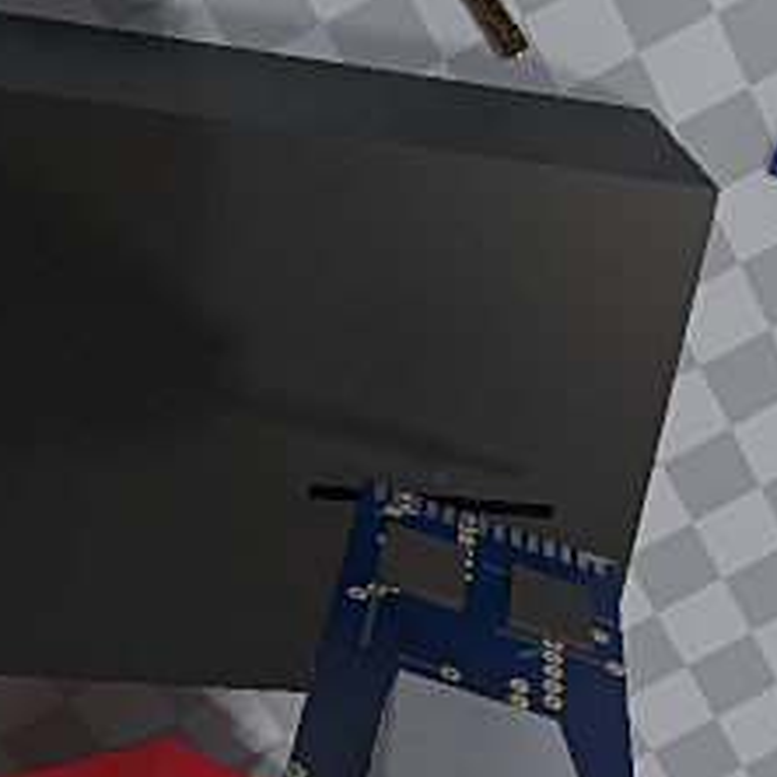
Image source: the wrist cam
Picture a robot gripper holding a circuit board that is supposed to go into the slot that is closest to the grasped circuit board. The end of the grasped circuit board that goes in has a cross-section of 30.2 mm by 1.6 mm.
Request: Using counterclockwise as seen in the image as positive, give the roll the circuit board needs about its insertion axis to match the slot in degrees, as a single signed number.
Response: 10
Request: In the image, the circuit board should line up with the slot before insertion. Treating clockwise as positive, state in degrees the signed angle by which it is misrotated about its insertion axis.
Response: +10°
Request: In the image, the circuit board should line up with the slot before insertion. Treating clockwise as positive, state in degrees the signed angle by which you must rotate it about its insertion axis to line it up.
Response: -10°
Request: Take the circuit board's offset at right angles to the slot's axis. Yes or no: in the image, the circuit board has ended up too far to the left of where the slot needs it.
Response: No
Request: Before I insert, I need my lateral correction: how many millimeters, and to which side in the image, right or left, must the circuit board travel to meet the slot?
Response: 5.8 mm, left
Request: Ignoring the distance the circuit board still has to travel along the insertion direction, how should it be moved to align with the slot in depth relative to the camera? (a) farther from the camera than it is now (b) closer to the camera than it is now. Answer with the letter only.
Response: a
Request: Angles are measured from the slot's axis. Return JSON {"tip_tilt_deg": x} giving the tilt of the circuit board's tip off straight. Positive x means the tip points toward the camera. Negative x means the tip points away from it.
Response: {"tip_tilt_deg": -5}
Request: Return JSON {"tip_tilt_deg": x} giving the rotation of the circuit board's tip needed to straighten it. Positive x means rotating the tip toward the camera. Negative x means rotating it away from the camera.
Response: {"tip_tilt_deg": 5}
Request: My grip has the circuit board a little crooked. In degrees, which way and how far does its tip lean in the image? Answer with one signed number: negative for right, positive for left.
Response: -9°
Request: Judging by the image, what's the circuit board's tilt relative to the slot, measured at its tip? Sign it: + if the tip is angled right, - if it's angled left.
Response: 9°
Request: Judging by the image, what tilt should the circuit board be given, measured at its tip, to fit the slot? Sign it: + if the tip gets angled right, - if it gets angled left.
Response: -9°
